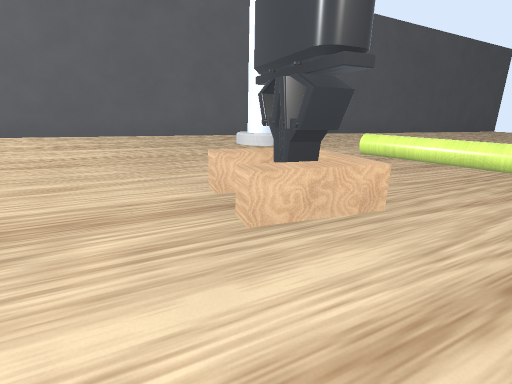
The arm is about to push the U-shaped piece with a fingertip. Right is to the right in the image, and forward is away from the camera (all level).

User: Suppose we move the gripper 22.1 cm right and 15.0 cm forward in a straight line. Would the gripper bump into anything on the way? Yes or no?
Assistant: Yes
